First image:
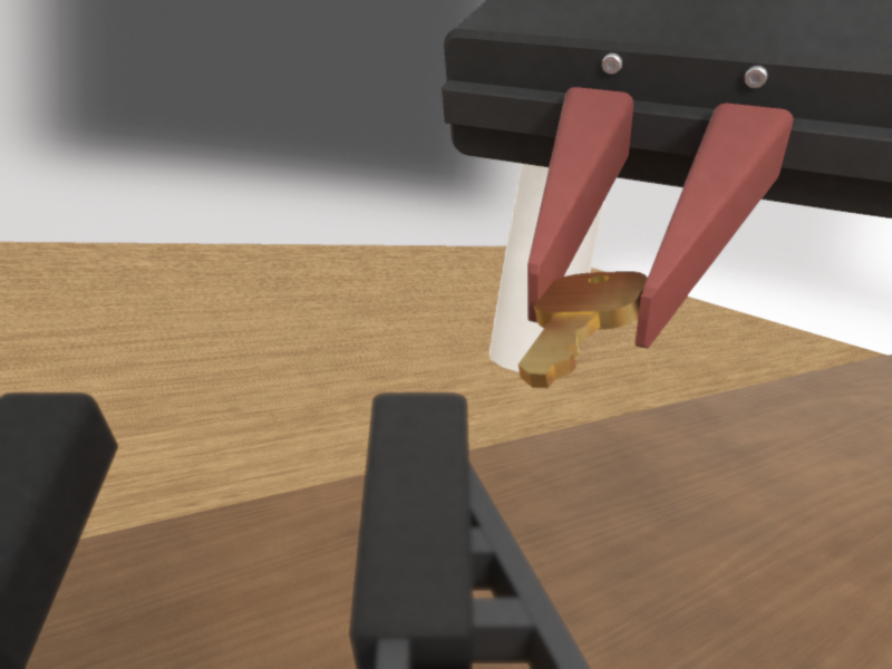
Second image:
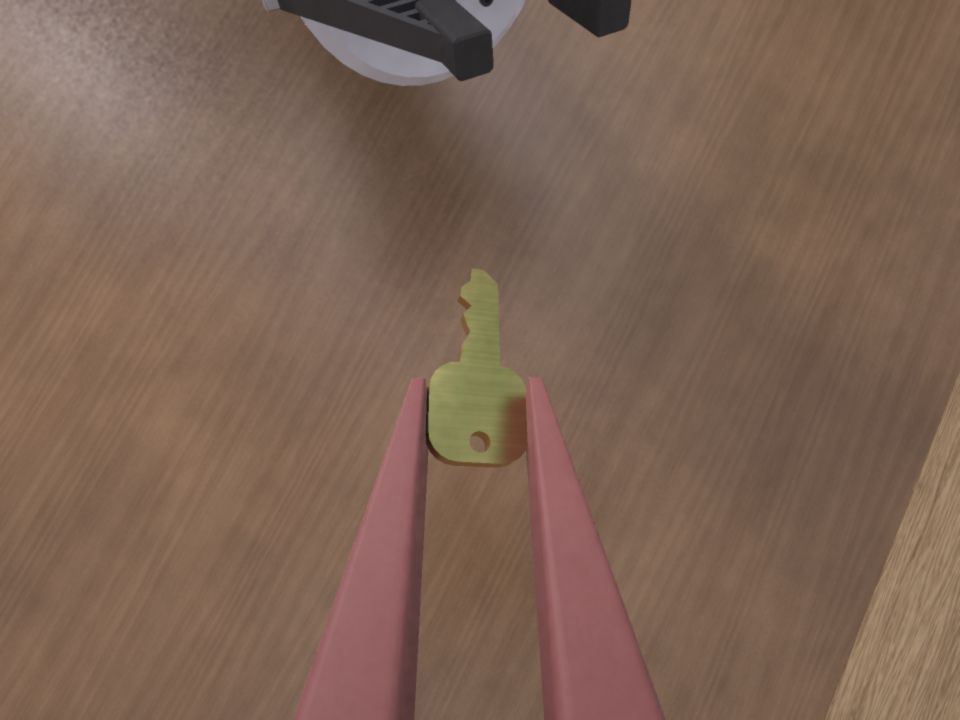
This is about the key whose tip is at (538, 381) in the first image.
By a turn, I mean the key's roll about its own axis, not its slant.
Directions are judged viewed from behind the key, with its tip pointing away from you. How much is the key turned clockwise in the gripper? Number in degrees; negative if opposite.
+15
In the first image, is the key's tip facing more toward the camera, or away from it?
toward
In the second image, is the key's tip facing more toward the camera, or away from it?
away
